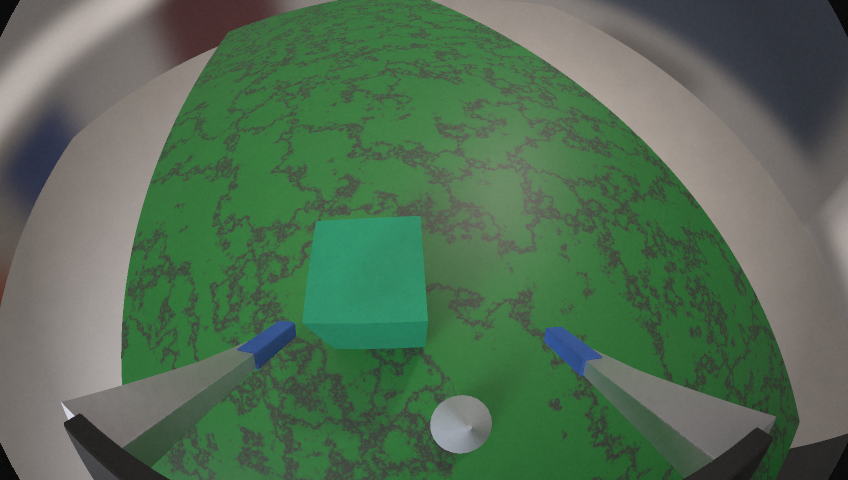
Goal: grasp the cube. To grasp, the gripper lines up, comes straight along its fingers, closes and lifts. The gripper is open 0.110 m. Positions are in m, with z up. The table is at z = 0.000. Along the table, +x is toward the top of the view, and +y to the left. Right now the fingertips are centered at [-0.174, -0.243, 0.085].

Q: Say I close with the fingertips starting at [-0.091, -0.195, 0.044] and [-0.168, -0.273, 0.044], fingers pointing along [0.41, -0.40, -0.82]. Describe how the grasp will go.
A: A finger hits the cube on the way in.
